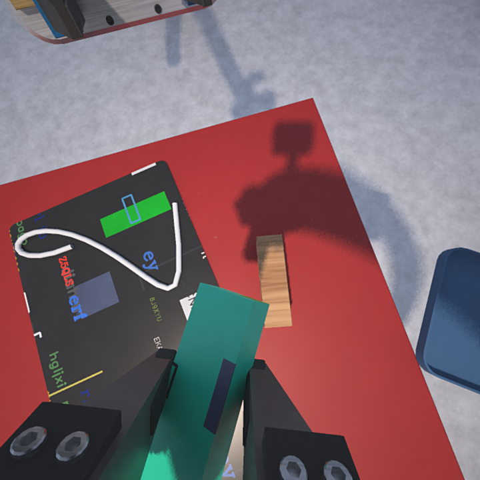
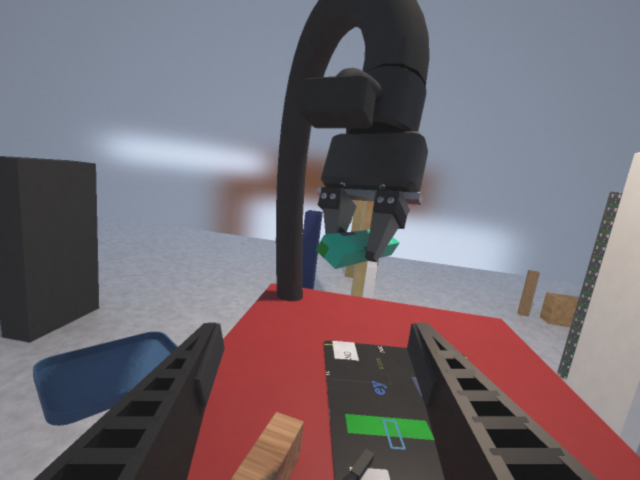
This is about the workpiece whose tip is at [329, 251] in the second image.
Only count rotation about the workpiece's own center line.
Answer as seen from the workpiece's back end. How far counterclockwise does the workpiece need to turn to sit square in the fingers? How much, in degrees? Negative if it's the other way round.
-29
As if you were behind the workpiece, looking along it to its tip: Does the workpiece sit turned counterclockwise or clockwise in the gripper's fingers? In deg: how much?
Counterclockwise, 29°
